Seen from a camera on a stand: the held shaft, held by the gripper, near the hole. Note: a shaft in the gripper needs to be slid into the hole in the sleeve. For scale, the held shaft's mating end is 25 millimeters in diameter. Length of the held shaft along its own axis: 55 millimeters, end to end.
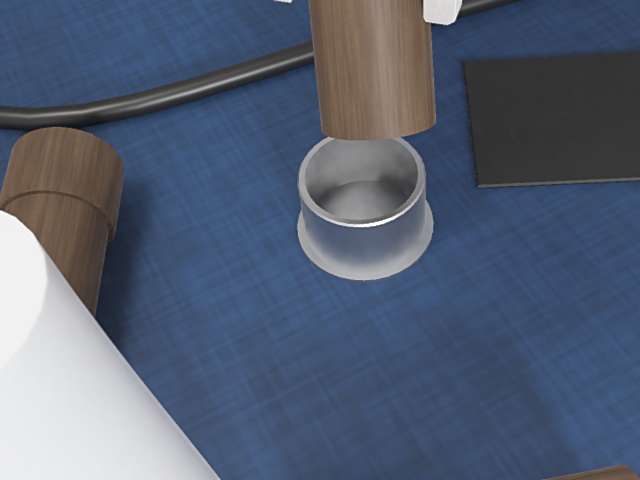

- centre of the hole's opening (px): (361, 174)
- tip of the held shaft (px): (378, 125)
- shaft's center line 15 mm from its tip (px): (373, 56)
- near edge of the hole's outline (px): (363, 219)
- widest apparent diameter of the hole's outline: 114 px
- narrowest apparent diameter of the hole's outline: 86 px
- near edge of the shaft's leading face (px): (379, 139)
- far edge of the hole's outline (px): (358, 132)
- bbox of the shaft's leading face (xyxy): [321, 111, 435, 140]
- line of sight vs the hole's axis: 40°
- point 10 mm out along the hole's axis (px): (358, 145)
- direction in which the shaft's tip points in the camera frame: [0.10, 0.93, 0.36]
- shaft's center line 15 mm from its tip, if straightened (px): (375, 74)
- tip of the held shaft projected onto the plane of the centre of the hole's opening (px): (381, 175)
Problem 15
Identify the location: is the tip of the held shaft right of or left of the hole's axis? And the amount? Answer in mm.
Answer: 5 mm right
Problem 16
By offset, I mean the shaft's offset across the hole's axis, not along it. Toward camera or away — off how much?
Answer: 1 mm toward the camera.
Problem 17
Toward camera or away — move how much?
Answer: 1 mm away from the camera.
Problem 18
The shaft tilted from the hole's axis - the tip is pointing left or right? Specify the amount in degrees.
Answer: 1° right
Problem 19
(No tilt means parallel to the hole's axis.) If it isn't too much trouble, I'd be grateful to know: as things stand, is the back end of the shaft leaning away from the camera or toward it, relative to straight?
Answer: Away
